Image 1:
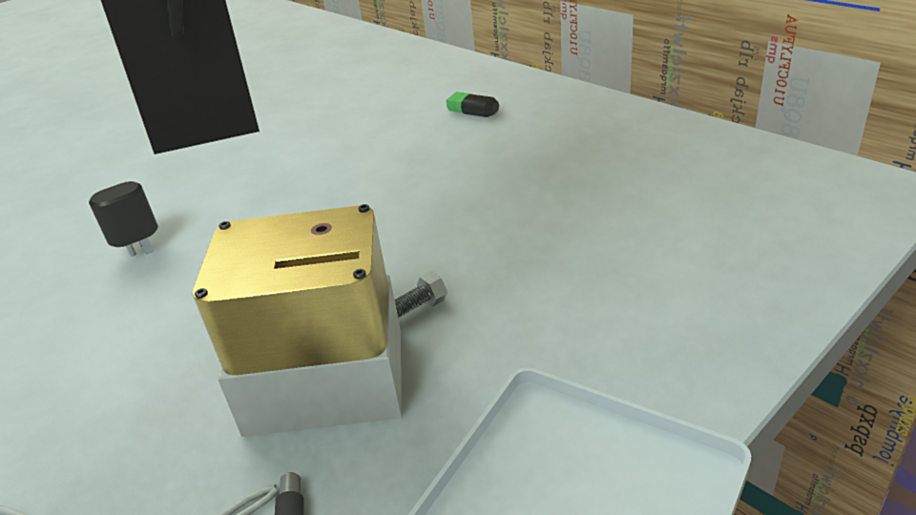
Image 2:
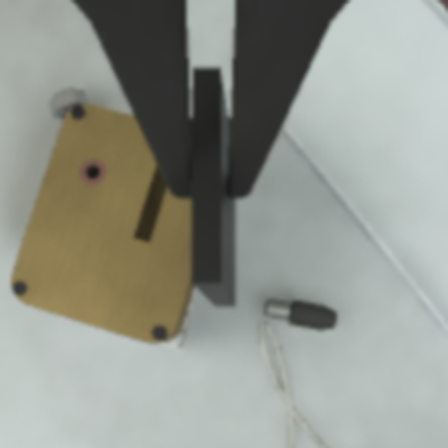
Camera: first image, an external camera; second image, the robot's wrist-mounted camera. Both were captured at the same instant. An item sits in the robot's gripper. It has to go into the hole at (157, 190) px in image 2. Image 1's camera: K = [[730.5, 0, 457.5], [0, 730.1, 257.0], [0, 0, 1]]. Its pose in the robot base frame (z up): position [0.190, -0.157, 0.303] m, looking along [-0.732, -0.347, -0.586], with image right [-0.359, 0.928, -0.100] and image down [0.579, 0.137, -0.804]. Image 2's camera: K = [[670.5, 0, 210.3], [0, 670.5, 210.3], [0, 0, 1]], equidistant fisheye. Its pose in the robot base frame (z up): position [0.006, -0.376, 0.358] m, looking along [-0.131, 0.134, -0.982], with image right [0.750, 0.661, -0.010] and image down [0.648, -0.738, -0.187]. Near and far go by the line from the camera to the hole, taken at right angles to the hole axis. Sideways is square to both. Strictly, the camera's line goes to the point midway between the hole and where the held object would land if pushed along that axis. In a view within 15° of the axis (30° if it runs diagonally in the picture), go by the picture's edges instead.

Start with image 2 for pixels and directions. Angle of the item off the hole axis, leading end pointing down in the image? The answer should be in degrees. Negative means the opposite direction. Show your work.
Leading end at (226, 231)
50 mm back along its center line: (210, 184)
If it were straight, that would be at (229, 190)
The difference has a component of 6.3 px up in the image
At about 5.06 px/mm, that's 6.3 / 5.06 = 1.2 mm
Its upper end leans asin(1.2 / 50) = 1° that way, so its leading end points down in the image
Answer: 1
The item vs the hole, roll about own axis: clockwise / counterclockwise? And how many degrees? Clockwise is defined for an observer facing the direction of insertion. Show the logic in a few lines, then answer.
Across its leading end, its midline runs from (216, 231) to (235, 230)
Matched to the hole, that would run from (216, 228) to (235, 233)
So it's rolled about 16° counterclockwise
Answer: counterclockwise, 16°
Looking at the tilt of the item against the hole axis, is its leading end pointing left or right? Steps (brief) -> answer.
Leading end at (226, 231)
50 mm back along its center line: (210, 184)
If it were straight, that would be at (229, 190)
The difference has a component of 18.3 px left
At about 5.19 px/mm, that's 18.3 / 5.19 = 3.5 mm
Its upper end leans asin(3.5 / 50) = 4° that way, so its leading end points right
Answer: right
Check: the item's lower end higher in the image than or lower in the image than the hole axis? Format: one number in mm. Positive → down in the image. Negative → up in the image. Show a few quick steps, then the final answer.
Leading end at (226, 231), hole at (157, 190)
Gap along the axis ≈ 85.8 mm
Pushed straight in, it lands at (223, 265)
Its miss has a component of 75.3 px down in the image
Scale that way ≈ 2.49 px/mm
Offset = 75.3 / 2.49 = 30.2 mm
Answer: 30.2
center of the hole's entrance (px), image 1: (316, 259)
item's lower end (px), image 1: (207, 140)
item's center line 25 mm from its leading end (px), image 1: (188, 78)
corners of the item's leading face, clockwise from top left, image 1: (154, 150), (258, 127), (260, 131), (154, 154)
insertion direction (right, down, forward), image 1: [0.10, 0.80, 0.59]
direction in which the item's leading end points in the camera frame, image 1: [0.10, 0.85, 0.52]
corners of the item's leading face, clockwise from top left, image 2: (216, 158), (235, 157), (236, 306), (216, 307)
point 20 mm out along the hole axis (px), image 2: (152, 178)
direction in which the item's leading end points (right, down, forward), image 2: [0.08, 0.21, 0.97]
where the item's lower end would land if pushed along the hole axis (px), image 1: (263, 308)
